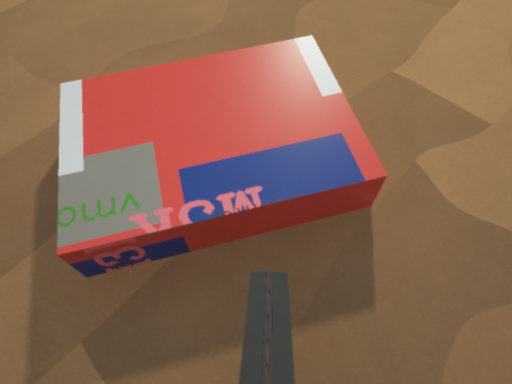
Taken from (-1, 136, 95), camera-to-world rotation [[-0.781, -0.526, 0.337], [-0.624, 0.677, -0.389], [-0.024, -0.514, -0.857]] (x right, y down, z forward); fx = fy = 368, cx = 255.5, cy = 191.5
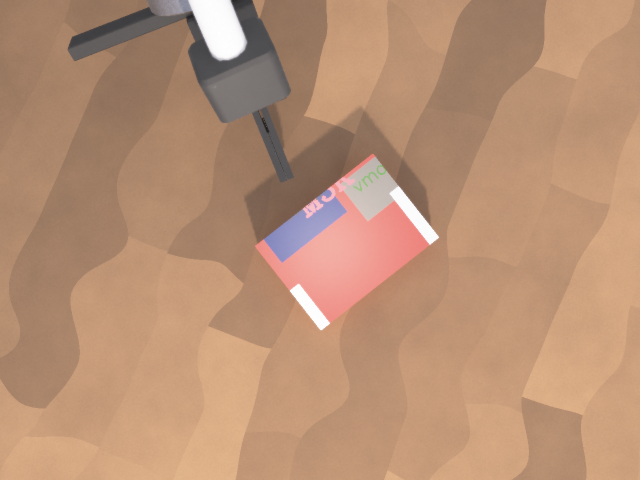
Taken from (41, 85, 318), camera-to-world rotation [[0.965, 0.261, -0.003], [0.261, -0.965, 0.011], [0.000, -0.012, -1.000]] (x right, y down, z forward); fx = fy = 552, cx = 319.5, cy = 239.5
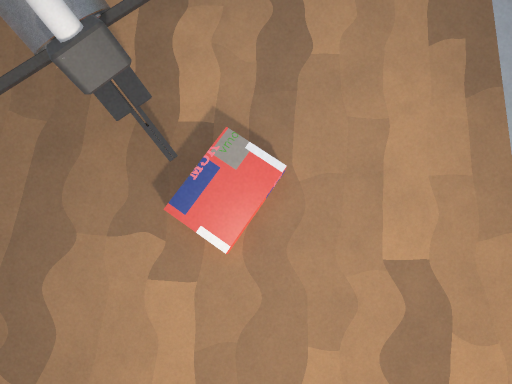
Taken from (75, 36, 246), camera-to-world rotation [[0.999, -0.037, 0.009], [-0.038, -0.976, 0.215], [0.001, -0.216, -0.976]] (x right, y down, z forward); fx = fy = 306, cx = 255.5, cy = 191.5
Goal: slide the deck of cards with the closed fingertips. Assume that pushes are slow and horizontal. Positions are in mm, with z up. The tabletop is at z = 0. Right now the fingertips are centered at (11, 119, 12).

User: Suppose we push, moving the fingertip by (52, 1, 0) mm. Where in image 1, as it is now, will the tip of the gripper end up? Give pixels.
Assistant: (112, 187)

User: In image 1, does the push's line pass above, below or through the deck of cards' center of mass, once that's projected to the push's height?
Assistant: Below it

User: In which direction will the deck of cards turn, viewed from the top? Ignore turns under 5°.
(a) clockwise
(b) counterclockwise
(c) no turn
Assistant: a

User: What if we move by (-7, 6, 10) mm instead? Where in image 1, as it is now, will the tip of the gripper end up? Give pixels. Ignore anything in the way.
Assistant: (280, 342)

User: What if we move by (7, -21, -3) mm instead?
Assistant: (298, 227)
